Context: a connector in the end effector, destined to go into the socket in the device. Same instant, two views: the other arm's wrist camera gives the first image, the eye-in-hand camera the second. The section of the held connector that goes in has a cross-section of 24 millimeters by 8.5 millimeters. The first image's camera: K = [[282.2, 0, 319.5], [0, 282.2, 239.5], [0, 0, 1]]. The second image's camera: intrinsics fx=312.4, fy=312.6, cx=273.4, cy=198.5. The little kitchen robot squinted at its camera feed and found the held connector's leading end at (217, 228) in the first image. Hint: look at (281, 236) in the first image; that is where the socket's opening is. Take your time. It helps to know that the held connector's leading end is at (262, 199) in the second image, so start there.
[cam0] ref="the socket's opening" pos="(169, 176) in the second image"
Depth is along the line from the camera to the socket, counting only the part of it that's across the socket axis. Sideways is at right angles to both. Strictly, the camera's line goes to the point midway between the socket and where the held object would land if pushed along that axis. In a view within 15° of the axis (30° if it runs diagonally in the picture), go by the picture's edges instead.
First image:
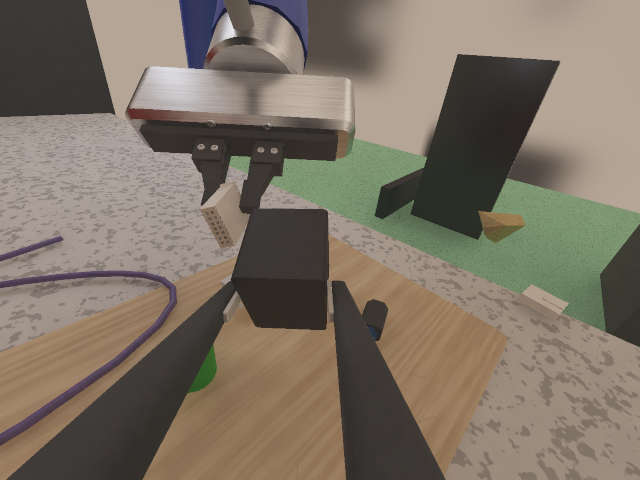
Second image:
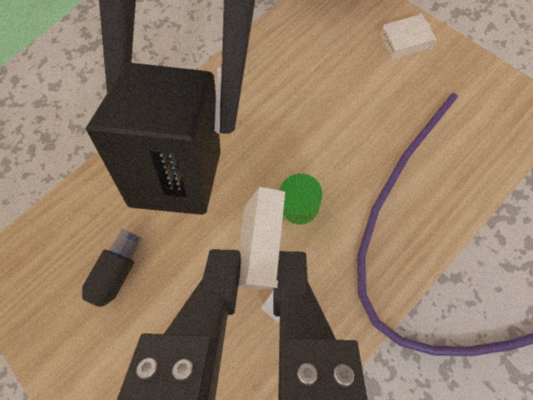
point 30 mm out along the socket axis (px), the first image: (289, 195)
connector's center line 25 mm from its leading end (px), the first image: (234, 205)
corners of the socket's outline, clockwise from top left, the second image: (148, 151), (176, 153), (187, 197), (164, 195)
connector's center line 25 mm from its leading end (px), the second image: (253, 271)
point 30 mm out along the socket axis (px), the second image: (143, 253)
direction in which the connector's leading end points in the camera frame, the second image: [0.10, -0.94, 0.33]
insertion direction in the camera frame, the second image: [0.07, -0.81, 0.59]
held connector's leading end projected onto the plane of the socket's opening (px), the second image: (264, 187)
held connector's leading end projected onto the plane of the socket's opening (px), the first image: (214, 236)

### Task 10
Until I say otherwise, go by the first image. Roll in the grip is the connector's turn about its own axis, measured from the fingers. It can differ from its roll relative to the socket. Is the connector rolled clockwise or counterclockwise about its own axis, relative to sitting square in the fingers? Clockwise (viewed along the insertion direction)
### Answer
clockwise

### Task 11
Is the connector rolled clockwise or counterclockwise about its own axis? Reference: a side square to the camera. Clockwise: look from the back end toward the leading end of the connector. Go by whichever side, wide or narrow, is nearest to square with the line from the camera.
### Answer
counterclockwise

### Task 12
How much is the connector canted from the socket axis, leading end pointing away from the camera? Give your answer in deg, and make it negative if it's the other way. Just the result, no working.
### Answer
-15

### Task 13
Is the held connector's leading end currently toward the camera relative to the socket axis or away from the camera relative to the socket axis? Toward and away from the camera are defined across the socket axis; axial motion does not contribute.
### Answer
away

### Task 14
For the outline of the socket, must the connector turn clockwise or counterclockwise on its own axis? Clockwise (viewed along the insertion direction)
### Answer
counterclockwise

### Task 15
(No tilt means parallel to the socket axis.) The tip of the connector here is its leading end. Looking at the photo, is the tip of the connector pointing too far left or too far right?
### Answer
It's pointing too far left.

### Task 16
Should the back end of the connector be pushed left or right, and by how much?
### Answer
Left, 7°
